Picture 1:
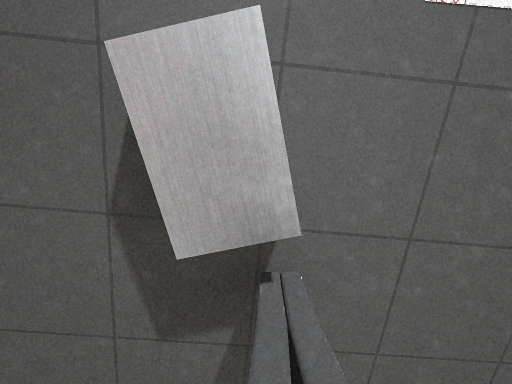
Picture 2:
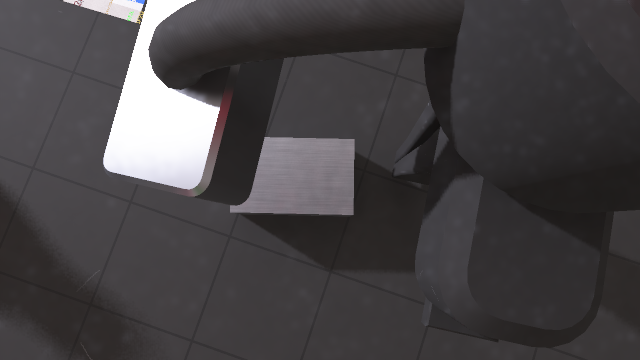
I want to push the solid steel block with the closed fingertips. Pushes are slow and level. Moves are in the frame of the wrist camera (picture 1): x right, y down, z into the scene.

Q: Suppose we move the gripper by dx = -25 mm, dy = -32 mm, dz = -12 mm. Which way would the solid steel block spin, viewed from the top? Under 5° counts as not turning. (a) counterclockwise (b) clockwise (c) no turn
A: b
